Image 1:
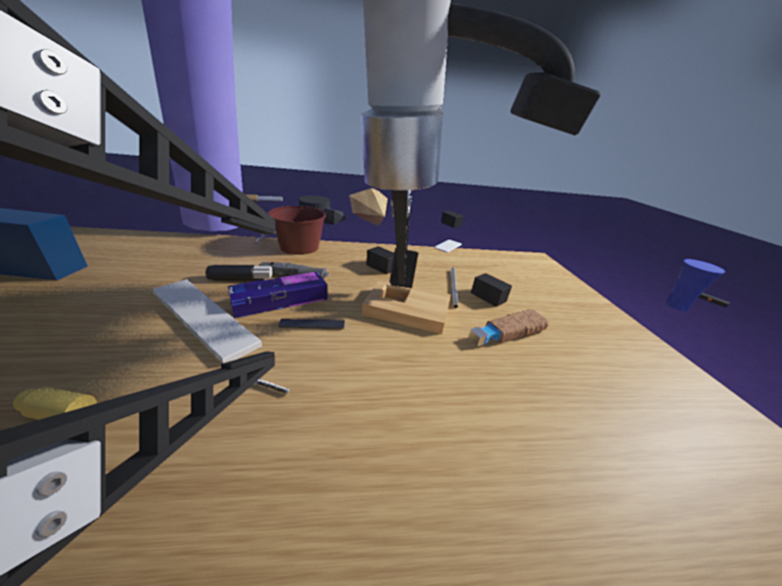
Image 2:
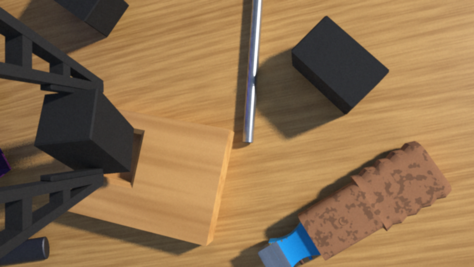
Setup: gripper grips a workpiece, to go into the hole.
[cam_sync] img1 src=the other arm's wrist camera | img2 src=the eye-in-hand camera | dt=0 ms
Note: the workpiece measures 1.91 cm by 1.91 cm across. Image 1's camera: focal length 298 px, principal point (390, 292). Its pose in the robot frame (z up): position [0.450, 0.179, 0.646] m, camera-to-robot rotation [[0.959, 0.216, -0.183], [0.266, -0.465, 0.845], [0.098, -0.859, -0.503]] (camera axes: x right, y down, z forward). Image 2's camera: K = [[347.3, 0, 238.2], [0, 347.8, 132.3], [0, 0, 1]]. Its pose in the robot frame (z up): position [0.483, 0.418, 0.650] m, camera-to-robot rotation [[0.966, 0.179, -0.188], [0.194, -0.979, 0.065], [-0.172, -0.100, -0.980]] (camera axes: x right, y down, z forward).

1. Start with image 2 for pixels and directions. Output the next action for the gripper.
Tilt the workpiece's rear end 19° toward the bottom of the picture, pivoting on its tip. Roll it 17° clockwise, as seen from its rear end. Move the workpiece 4 mm away from the viewer. Then slide it straight in.
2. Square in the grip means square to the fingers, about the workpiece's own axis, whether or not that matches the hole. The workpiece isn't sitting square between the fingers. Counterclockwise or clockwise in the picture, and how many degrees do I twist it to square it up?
Clockwise, 6°
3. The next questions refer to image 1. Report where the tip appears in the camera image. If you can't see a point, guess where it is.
(400, 285)
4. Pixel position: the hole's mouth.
(394, 293)
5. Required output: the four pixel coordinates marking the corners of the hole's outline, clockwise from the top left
(386, 285), (408, 290), (403, 301), (379, 296)
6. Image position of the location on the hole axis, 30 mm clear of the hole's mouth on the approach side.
(398, 263)
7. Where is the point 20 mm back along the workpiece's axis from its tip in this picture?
(404, 263)
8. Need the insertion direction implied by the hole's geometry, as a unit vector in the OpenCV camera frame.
[-0.10, 0.86, 0.50]
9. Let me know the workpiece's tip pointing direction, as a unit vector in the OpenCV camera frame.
[-0.17, 0.97, 0.19]
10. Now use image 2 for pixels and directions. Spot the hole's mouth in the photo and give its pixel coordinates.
(111, 153)
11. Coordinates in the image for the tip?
(110, 152)
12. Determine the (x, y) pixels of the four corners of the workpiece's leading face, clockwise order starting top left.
(91, 134), (133, 130), (129, 171), (86, 175)
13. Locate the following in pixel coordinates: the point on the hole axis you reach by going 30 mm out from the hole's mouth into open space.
(66, 150)
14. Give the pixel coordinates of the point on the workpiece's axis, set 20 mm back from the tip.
(85, 131)
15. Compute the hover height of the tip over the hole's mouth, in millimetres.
9 mm
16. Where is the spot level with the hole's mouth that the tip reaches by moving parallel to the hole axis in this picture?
(120, 153)
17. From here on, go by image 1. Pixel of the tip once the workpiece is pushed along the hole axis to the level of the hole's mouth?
(399, 293)
